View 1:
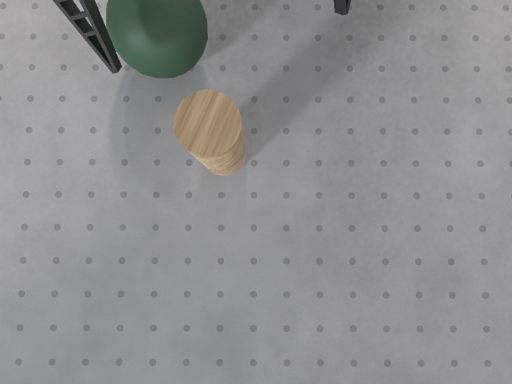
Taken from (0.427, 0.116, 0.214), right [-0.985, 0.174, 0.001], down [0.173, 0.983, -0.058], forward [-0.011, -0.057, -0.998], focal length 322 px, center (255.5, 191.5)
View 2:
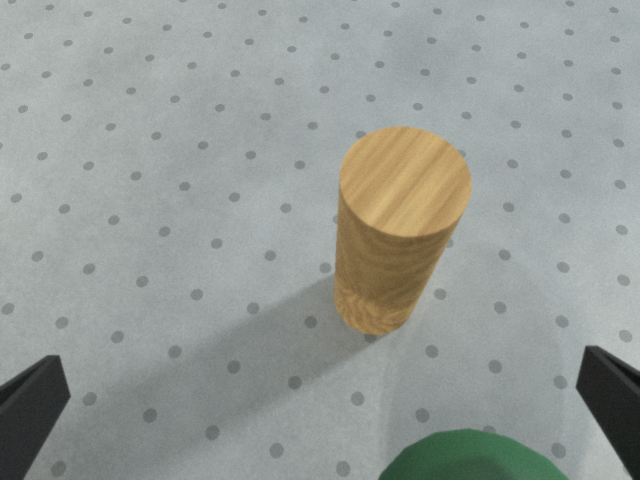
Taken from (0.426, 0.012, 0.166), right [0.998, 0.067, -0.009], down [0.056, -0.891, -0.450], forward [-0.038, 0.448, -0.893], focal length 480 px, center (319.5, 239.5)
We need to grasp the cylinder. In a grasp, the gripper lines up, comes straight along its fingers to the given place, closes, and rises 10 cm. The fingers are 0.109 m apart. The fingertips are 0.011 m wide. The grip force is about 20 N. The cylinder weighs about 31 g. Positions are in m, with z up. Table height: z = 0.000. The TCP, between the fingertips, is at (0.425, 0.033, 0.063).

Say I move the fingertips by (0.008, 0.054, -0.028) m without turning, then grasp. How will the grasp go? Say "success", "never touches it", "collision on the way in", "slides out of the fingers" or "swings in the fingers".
success

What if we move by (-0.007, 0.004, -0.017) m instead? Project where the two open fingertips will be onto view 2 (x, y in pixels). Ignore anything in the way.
(78, 370) and (517, 363)

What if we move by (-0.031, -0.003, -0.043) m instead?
(27, 409) and (402, 402)

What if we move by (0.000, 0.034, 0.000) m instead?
(107, 233) and (555, 225)
